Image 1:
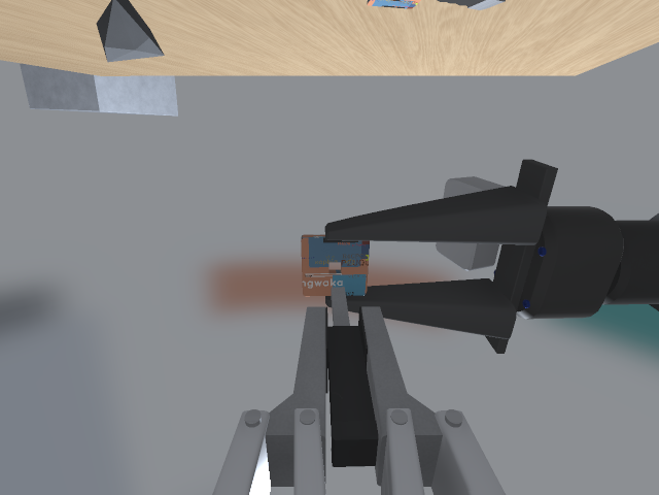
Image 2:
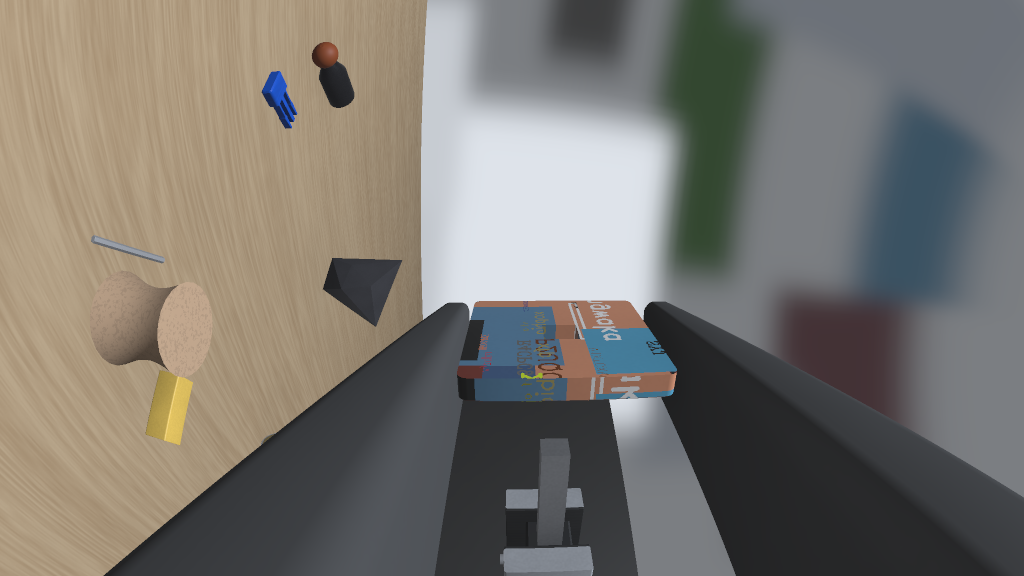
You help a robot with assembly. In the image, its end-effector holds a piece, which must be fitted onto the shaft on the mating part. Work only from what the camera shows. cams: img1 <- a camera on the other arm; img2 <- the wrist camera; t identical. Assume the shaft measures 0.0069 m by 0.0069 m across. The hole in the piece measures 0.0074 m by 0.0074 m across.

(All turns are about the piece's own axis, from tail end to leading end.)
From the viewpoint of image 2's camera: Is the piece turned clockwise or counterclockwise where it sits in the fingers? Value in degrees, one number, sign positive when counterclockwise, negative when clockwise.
0
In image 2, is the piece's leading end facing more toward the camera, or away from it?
Away
